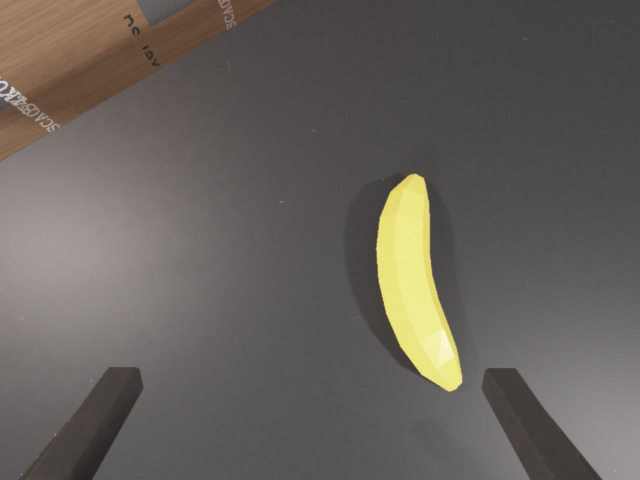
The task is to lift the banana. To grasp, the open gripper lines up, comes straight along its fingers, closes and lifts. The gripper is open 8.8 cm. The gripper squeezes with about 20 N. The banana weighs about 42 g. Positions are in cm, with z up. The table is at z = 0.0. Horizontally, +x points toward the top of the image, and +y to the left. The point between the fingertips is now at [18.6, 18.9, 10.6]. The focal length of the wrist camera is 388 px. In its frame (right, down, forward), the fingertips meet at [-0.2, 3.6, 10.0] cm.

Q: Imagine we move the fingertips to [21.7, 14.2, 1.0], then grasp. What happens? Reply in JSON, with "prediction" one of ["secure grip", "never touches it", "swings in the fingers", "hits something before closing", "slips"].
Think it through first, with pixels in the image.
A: Open fingertips: [320, 292] and [489, 293]
Their height above the table: 1.0 cm
Way in: clear.
The fingers overlap it by 1.9 cm from their tips.
Width at the pads: 2.9 cm
Once gripped, the pads press on it about 5° from head-on.
Weight: about 42 g
Center of mass: [412, 277]
The pads can hold that.
Answer: {"prediction": "secure grip"}

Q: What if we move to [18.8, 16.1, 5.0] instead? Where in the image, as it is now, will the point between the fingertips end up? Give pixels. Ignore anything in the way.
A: [384, 356]

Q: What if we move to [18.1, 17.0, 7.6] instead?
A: [371, 383]

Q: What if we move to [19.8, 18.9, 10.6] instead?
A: [313, 331]
